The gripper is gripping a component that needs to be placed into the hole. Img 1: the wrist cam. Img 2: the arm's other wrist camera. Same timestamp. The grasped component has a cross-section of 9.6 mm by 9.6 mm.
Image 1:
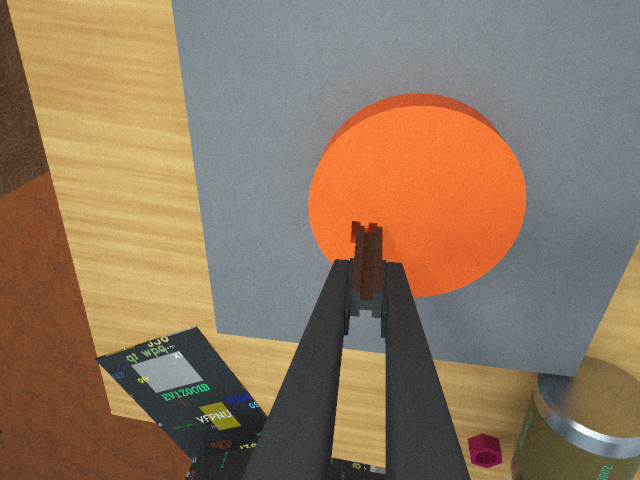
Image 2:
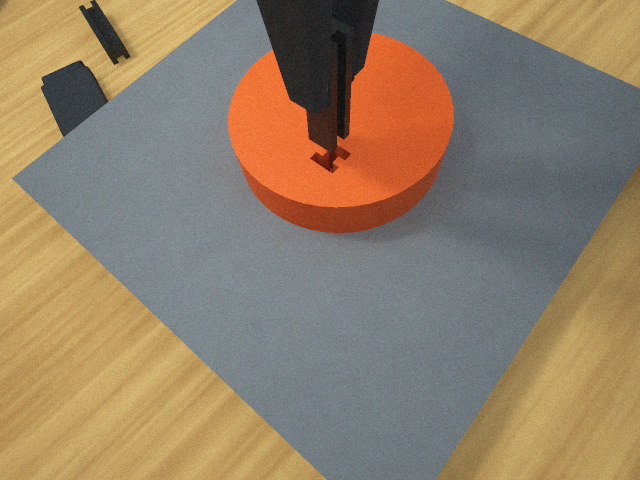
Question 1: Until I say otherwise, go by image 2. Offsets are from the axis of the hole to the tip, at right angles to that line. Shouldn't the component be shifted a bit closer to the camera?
Yes
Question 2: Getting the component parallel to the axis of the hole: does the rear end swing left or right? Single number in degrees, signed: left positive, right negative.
+2
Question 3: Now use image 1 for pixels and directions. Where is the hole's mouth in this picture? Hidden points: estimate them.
(363, 233)
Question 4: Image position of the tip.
(369, 236)
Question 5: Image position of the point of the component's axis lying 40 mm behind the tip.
(366, 304)
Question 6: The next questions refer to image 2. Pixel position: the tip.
(329, 136)
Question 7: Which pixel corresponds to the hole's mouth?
(330, 156)
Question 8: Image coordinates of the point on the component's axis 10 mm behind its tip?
(328, 116)
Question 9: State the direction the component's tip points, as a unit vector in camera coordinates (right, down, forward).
[0.03, 0.43, 0.90]
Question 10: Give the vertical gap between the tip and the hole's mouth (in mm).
6.4 mm
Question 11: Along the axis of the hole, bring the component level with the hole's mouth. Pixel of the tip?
(329, 148)
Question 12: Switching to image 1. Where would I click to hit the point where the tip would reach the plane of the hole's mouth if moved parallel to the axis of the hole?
(370, 228)
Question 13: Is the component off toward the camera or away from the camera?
toward the camera
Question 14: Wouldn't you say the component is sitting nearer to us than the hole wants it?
Yes
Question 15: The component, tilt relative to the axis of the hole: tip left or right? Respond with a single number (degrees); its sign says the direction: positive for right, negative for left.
-1
